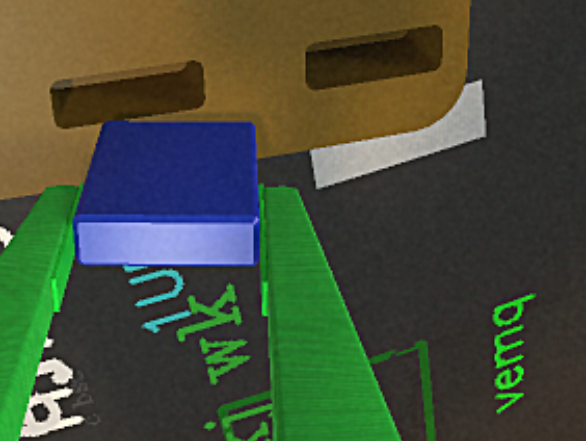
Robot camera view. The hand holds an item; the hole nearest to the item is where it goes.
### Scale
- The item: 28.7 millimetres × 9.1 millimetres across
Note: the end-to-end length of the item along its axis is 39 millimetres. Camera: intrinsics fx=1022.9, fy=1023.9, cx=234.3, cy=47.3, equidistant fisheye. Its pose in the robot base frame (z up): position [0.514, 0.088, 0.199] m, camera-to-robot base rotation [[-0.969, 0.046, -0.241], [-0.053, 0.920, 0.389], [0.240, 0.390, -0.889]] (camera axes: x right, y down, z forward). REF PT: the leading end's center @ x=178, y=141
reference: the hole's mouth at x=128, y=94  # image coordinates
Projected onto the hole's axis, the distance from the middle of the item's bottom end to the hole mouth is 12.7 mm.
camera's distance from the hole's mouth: 20.0 cm
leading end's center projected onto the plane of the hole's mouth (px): x=166, y=111

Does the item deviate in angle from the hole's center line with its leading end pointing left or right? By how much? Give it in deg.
12° right

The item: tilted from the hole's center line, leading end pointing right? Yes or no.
yes

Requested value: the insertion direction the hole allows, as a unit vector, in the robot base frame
[0.00, 0.00, -1.00]

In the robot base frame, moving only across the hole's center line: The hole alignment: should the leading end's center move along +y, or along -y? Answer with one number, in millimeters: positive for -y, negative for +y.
4.2

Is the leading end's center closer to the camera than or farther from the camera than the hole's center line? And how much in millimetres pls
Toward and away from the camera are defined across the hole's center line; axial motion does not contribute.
6.4 mm farther

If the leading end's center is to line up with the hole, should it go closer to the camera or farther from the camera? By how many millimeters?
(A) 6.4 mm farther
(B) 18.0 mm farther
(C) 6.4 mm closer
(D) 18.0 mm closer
C

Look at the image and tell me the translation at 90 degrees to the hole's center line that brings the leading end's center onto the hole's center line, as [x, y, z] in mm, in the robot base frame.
[7.6, -4.2, 0.0]

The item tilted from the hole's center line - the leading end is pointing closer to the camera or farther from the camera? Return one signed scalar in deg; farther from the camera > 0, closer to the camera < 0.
9

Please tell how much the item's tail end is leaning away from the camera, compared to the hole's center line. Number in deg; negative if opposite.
-9

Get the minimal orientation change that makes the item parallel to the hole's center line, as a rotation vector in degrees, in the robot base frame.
[-5, -14, 0]

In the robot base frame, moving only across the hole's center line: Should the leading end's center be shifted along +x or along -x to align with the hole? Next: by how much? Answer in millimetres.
7.6 mm +x
